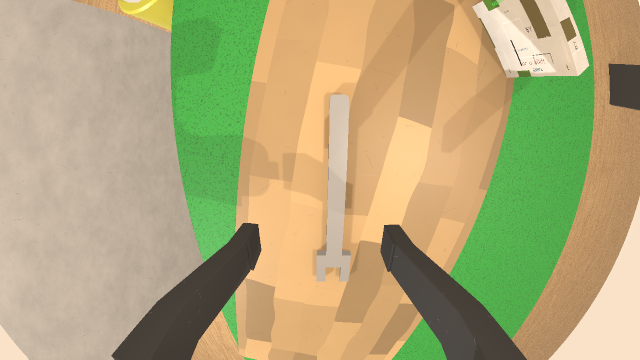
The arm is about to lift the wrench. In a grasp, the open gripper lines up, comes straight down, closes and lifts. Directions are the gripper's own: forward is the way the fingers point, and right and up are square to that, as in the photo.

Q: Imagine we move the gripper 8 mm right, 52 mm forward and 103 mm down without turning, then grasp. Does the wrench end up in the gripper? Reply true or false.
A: false
